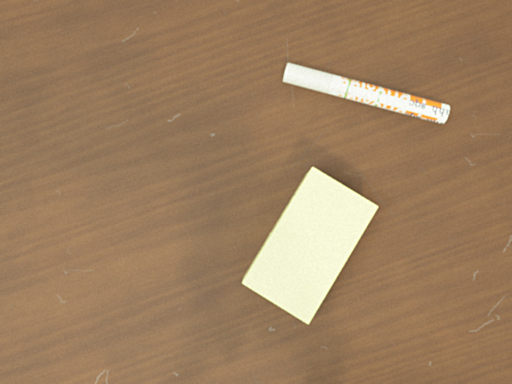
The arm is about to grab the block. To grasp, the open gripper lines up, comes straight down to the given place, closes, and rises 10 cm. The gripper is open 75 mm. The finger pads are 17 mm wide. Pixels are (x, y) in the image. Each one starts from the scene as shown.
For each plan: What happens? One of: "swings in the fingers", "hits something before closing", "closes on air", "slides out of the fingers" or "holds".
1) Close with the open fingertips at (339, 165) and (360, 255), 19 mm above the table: slides out of the fingers
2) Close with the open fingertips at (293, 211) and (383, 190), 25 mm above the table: hits something before closing
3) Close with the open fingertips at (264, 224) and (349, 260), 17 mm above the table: holds
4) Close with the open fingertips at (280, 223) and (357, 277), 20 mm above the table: hits something before closing
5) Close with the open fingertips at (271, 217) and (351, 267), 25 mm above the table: holds
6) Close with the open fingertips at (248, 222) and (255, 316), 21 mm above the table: slides out of the fingers
